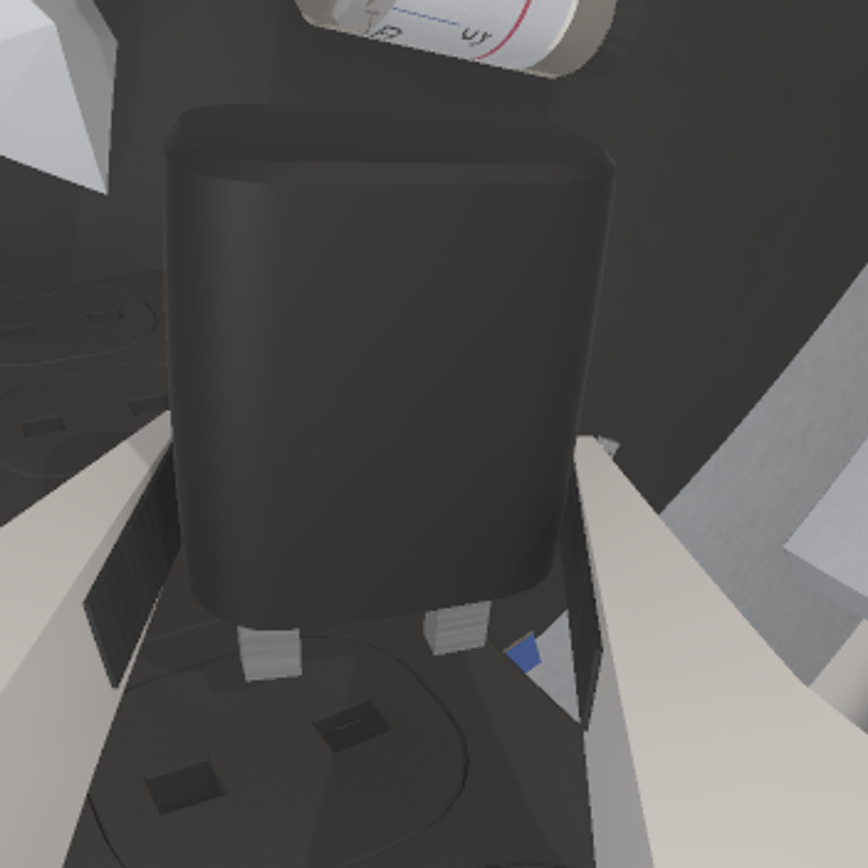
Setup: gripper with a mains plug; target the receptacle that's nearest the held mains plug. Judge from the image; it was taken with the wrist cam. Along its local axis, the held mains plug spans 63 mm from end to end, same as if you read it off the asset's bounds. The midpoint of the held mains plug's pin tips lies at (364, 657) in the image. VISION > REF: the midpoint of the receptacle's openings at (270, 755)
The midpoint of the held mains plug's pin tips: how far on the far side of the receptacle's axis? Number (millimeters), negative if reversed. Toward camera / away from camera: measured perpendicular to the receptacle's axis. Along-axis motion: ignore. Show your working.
Tip at (364, 657), receptacle at (270, 755)
Gap along the axis ≈ 10.5 mm
Pushed straight in, it lands at (368, 708)
Its miss has a component of 38.6 px away from the camera
Scale that way ≈ 6.29 px/mm
Offset = 38.6 / 6.29 = 6.1 mm
Answer: 6.1
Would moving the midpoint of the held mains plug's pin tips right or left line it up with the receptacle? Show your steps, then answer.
Tip at (364, 657), receptacle at (270, 755)
Gap along the axis ≈ 10.5 mm
Pushed straight in, it lands at (368, 708)
Its miss has a component of 104.8 px right
Scale that way ≈ 8.28 px/mm
Offset = 104.8 / 8.28 = 12.7 mm
Answer: left
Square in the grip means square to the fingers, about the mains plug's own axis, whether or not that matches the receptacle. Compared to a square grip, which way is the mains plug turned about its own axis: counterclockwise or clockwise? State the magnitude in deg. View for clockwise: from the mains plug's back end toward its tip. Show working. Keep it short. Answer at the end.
Across its tip, its midline runs from (243, 671) to (478, 637)
Square in the fingers, that would run from (244, 639) to (486, 667)
So it's rolled about 21° counterclockwise
Answer: 21° counterclockwise
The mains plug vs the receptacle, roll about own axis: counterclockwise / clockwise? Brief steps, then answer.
Across its tip, its midline runs from (243, 671) to (478, 637)
Matched to the receptacle, that would run from (252, 692) to (464, 619)
So it's rolled about 14° clockwise
Answer: clockwise
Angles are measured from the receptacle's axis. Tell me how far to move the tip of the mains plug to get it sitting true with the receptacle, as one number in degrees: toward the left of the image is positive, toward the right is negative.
-4°
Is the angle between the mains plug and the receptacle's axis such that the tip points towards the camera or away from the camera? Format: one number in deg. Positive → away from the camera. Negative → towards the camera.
-1
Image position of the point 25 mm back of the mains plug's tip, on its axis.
(369, 494)
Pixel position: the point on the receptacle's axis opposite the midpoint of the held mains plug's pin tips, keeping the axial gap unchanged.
(258, 705)
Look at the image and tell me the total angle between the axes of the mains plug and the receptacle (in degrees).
4
